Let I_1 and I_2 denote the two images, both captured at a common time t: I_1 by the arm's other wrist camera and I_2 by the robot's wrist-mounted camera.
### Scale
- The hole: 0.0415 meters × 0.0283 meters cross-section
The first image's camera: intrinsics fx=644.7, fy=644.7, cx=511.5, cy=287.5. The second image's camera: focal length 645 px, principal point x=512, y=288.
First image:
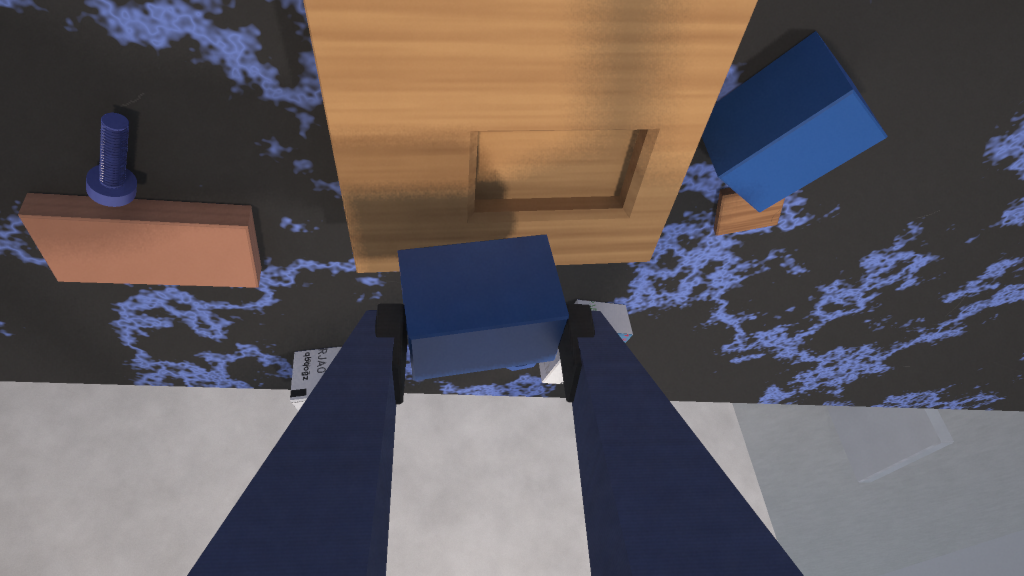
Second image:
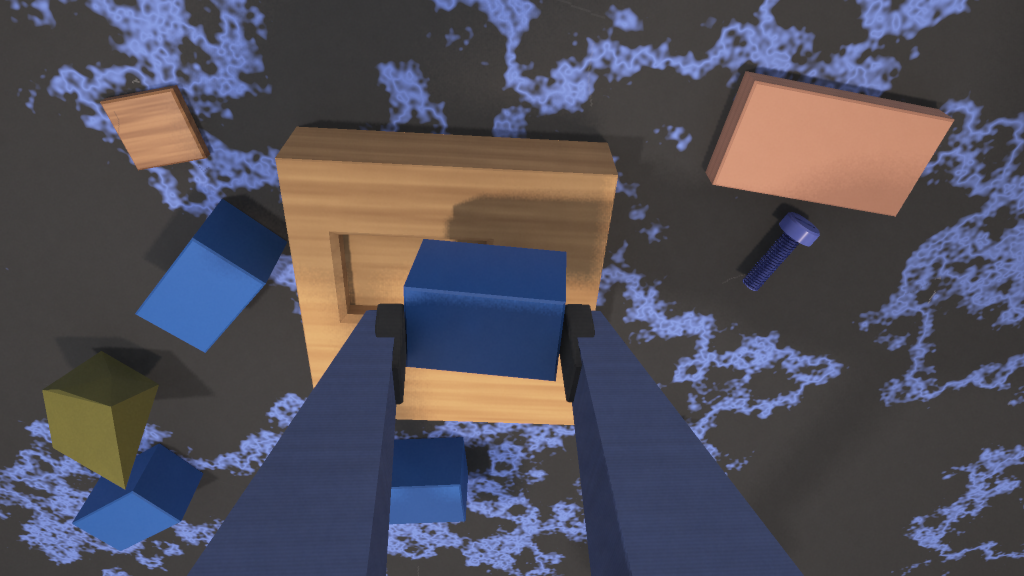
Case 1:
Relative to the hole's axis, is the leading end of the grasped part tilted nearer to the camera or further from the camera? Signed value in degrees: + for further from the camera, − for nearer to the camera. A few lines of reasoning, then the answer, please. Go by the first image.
If it were straight, the grasped part would be seen about 53° from end-on
It's seen about 57° from end-on
Its rear end leans 57 - 53 = 4° further from the camera, so its leading end points nearer to the camera
=> -4
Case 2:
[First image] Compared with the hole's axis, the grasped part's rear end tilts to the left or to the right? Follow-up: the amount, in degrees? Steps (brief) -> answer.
Leading end at x=471, y=267
20 mm back along its center line: x=485, y=336
If it were straight, that would be at x=477, y=334
The difference has a component of 6.7 px to the right
At about 4.23 px/mm, that's 6.7 / 4.23 = 1.6 mm
Its rear end leans asin(1.6 / 20) = 5° that way, so its leading end points to the left
=> 5° right
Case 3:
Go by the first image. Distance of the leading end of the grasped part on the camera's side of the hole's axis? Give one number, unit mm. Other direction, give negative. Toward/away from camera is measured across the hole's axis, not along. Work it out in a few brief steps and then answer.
The first image: leading end at x=471, y=267, hole at x=557, y=178
The second image: leading end at x=492, y=282, hole at x=413, y=282
Let g be the gap along the axis, d the offset away from the first image's camera, and s the offset to the right in the first image
s ≈ -24.8 mm
In the first image it looks 16.9 mm out along the axis: 0.73 g + 0.68 d + 0.07 s = 16.9
In the second image it looks -3.9 mm out along the axis: 0.59 g - 0.76 d + 0.29 s = -3.9
Solving: g = 17.2 mm, d = 9.0 mm
=> -9.0
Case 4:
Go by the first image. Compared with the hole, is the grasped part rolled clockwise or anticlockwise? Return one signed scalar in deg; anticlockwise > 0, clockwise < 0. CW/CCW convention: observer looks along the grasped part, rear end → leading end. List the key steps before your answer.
Across its leading end, its midline runs from x=402, y=275 to x=538, y=259
Matched to the hole, that would run from x=402, y=275 to x=538, y=259
So it's rolled about 0°
=> 0
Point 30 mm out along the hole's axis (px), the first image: x=576, y=273
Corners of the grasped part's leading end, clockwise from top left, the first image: x=399, y=249, x=544, y=234, x=533, y=281, x=404, y=297
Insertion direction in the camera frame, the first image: [-0.11, -0.82, 0.57]
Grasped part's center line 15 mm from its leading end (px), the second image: x=486, y=315
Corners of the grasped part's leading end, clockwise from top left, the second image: x=425, y=239, x=564, y=252, x=555, y=323, x=426, y=310
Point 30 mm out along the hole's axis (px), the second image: x=400, y=350
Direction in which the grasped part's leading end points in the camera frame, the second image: [0.08, -0.53, 0.85]
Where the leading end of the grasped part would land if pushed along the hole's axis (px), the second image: x=493, y=247
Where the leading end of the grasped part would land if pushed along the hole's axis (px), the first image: x=467, y=216
